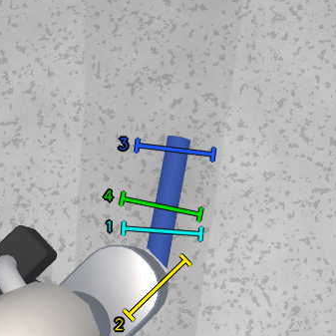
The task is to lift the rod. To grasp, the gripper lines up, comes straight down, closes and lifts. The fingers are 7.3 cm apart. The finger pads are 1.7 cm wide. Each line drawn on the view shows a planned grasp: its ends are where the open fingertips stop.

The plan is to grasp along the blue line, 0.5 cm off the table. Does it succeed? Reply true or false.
true
